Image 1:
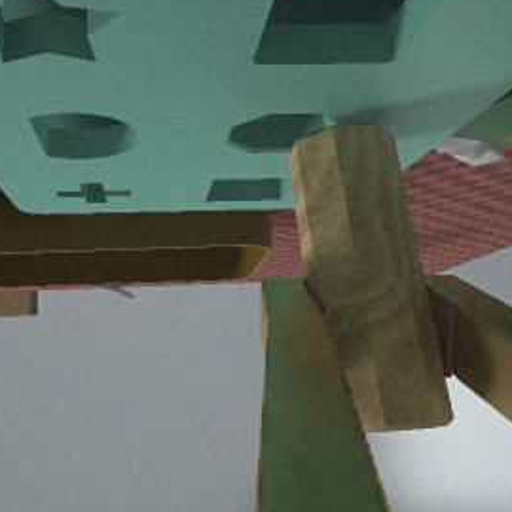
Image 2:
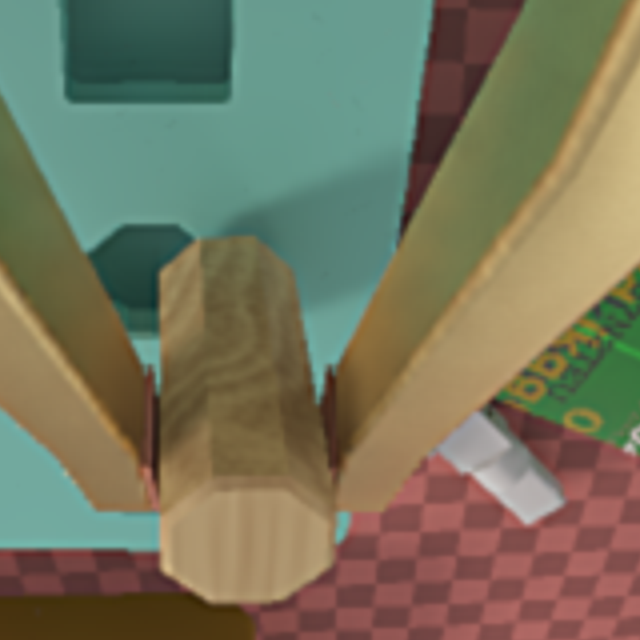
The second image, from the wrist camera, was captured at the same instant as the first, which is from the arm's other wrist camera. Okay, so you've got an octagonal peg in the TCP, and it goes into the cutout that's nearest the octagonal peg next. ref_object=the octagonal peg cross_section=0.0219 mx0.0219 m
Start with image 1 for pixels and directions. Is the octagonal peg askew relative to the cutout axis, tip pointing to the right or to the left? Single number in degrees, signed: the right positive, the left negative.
-4

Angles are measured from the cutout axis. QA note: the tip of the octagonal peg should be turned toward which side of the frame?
Right

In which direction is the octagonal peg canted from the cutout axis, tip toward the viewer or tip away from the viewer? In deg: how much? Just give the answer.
away, 4°

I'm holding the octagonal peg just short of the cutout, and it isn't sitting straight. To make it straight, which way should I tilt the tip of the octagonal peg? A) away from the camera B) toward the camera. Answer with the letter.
B

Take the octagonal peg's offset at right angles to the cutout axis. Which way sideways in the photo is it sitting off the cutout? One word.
right

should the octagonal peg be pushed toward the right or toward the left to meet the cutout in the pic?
toward the left
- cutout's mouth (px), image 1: (281, 135)
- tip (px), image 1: (338, 143)
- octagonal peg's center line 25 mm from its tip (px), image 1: (357, 248)
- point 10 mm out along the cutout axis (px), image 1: (284, 176)
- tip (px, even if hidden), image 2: (226, 290)
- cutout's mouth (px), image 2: (151, 283)
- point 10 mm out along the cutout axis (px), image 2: (148, 319)
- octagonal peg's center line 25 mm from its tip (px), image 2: (234, 376)
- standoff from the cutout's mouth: 2.4 mm
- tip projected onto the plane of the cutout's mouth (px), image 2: (226, 282)
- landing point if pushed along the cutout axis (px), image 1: (337, 133)
